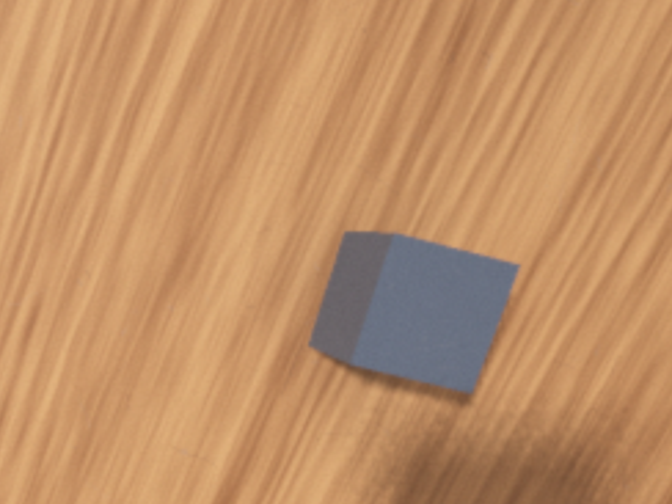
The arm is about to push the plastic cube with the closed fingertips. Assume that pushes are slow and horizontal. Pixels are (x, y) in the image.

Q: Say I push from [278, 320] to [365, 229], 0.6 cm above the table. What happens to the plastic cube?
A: It slides, and turns clockwise by about 25° (seen from above).
